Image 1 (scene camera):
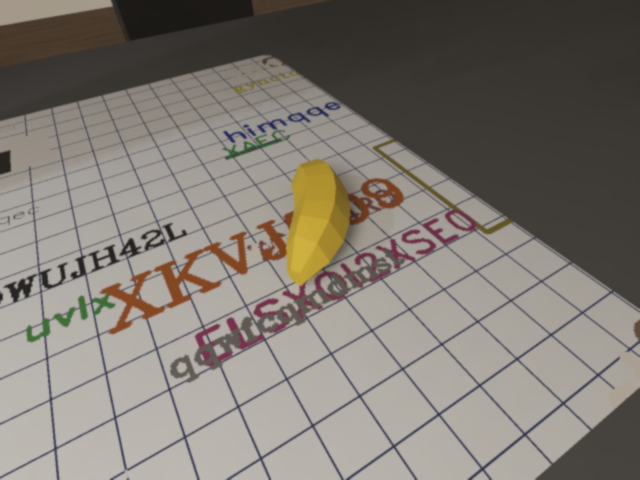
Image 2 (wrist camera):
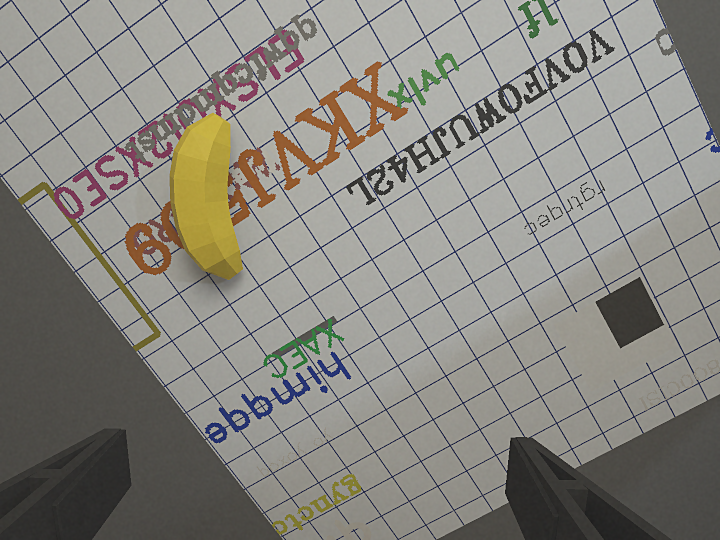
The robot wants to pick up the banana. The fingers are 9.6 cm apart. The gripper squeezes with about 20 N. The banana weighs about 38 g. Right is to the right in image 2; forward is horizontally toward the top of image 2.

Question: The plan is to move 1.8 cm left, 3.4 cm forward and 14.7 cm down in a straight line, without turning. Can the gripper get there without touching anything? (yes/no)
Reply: no
